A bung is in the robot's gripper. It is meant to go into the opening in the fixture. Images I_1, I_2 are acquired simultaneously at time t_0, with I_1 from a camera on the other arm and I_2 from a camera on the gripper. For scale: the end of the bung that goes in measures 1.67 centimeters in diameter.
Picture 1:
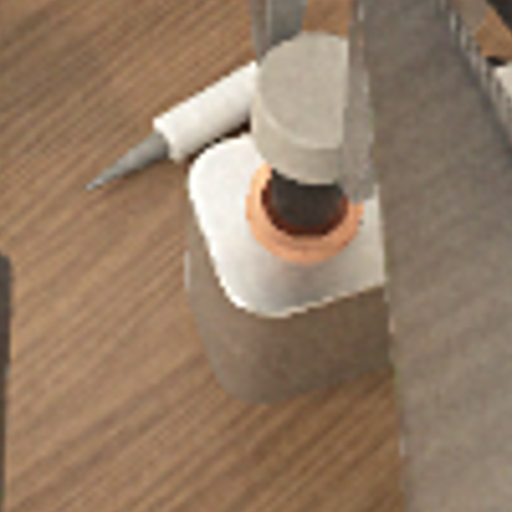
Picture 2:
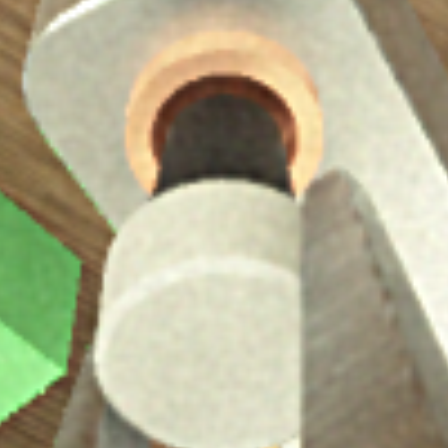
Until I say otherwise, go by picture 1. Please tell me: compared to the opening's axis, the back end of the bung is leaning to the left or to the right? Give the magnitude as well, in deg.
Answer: 0°

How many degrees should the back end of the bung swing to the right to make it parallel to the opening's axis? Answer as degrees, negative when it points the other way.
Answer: 0
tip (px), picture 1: [305, 195]
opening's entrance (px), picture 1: [305, 199]
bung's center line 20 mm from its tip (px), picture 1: [313, 143]
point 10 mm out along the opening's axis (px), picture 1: [309, 174]
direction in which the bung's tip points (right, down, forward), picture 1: [0.03, 0.42, 0.90]
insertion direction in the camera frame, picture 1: [0.03, 0.42, 0.90]
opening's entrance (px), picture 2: [224, 141]
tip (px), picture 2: [224, 148]
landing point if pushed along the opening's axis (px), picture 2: [224, 141]
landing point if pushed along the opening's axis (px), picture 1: [305, 199]
